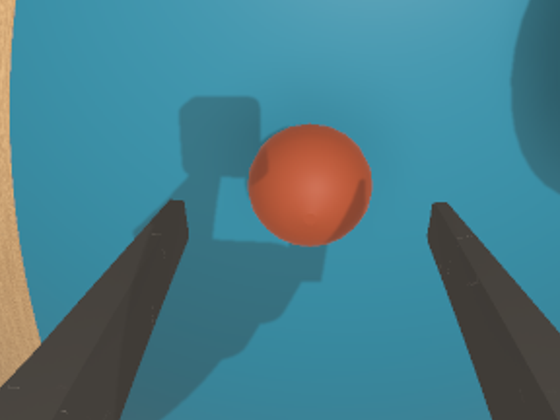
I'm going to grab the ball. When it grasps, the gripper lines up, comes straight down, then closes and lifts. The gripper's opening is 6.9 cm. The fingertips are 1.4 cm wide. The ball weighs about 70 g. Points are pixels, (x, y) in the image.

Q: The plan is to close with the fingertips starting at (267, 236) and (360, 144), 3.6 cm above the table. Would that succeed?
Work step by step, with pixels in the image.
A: Way in: clear.
The fingers overlap it by 2.4 cm from their tips.
Width at the pads: 5.8 cm
Once gripped, the pads press on it about 10° from head-on.
Weight: about 70 g
Center of mass: (310, 184), 0.2 cm horizontally from the middle of where it's gripped
The pads can hold that.
Answer: Yes.
